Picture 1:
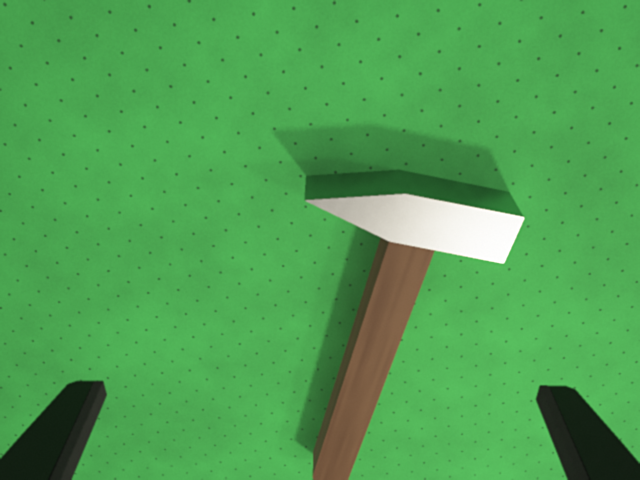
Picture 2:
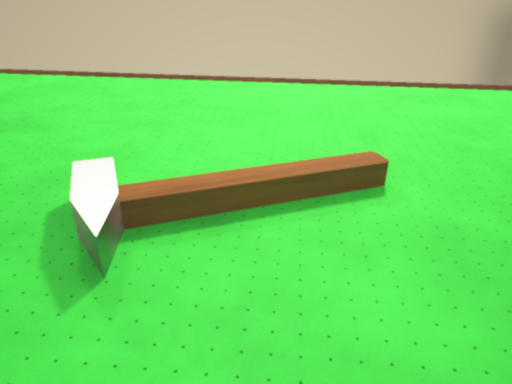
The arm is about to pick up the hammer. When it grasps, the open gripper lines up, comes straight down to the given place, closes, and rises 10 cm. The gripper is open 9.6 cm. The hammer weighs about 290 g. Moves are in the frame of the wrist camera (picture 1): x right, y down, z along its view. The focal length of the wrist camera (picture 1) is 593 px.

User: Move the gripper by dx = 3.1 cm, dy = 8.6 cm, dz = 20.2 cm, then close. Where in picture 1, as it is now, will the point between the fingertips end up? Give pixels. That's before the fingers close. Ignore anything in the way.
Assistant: (374, 452)

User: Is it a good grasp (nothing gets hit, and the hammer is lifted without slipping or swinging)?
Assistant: No.

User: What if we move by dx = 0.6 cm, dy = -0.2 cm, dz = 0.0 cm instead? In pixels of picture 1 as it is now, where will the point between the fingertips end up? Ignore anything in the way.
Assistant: (348, 382)

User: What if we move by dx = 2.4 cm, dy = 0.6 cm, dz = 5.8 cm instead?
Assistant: (396, 363)

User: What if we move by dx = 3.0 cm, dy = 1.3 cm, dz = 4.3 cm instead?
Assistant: (421, 397)

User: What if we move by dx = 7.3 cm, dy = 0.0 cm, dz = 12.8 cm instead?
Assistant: (486, 315)

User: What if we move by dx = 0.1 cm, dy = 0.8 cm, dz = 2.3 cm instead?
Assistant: (325, 396)

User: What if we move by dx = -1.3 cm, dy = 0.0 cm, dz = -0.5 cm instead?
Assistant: (260, 394)

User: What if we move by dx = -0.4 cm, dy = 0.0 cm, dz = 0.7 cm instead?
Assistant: (305, 381)

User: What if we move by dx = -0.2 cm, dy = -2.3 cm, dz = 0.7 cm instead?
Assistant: (310, 285)
